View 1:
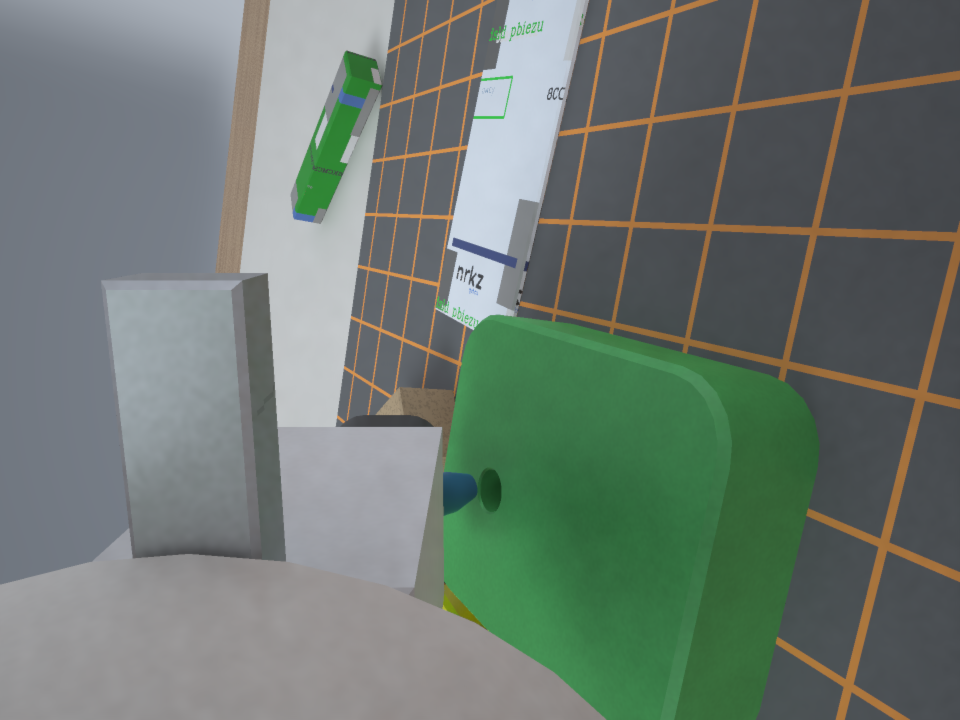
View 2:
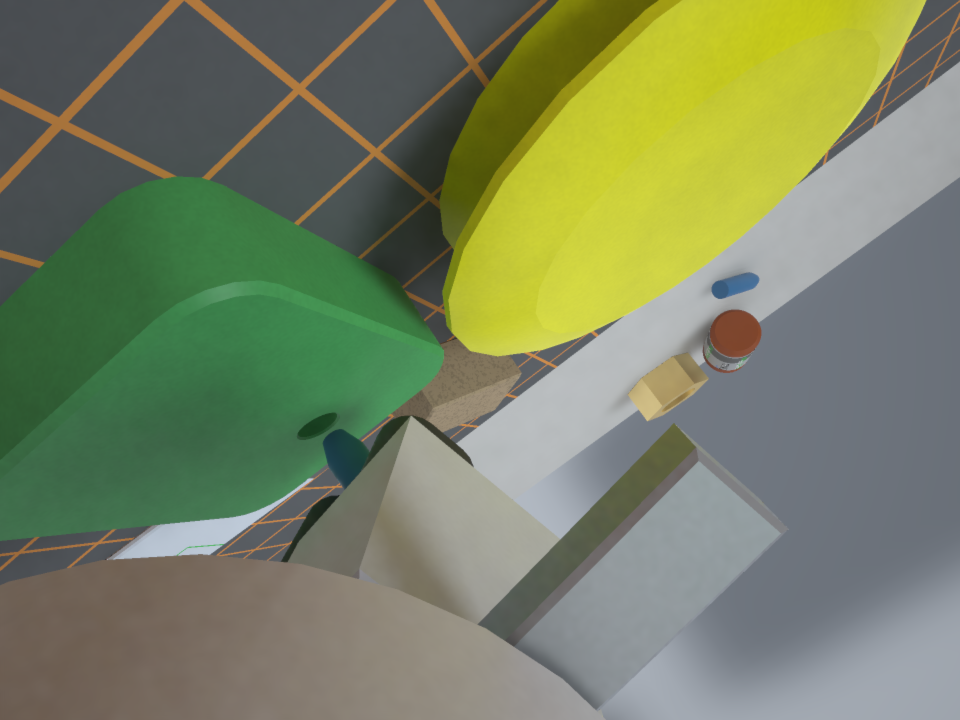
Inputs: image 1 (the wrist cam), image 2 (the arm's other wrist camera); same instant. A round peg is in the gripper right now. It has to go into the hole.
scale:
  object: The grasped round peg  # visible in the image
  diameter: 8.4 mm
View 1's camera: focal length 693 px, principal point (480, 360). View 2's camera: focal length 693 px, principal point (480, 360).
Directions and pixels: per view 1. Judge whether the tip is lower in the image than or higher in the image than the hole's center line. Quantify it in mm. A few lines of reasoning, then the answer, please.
Tip at (469, 486), hole at (489, 490)
Gap along the axis ≈ 2.9 mm
Pushed straight in, it lands at (481, 486)
Its miss has a component of 4.9 px up in the image
Scale that way ≈ 4.87 px/mm
Offset = 4.9 / 4.87 = 1.0 mm
So: Higher, 1.0 mm
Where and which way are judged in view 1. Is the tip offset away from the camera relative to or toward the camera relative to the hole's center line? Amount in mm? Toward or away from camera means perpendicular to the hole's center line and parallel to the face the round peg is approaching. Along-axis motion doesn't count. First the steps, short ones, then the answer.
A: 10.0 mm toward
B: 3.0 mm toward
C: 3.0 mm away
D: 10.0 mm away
View 1: tip at (469, 486), hole at (489, 490)
View 2: tip at (334, 438), hole at (318, 426)
Let g be the gap along the axis, d the offset away from view 1's camera, and s the offset downward in view 1
s ≈ -1.0 mm
In view 1 it looks 4.0 mm out along the axis: 0.85 g + 0.52 d = 4.0
In view 2 it looks 1.6 mm across the axis (right is positive): 0.75 d + 0.66 s = 1.6
Solving: g = 2.9 mm, d = 3.0 mm
So: C
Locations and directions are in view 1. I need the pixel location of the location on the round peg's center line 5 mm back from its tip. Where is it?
(450, 491)
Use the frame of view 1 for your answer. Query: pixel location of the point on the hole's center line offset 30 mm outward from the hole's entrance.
(351, 494)
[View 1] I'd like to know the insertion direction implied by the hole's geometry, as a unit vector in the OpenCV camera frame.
[0.86, 0.07, 0.51]
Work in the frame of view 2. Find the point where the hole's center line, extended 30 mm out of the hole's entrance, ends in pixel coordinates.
(390, 556)
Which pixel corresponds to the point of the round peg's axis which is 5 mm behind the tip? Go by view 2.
(346, 455)
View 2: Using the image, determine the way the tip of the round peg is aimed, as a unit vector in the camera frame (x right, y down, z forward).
[-0.60, -0.64, 0.48]
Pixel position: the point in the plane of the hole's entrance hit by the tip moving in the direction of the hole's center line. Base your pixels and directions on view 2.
(327, 426)
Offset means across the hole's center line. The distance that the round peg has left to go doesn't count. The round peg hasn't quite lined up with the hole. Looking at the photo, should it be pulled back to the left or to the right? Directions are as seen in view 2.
It should be pulled back to the left.
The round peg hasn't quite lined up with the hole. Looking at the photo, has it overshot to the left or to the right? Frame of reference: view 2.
It has overshot to the right.
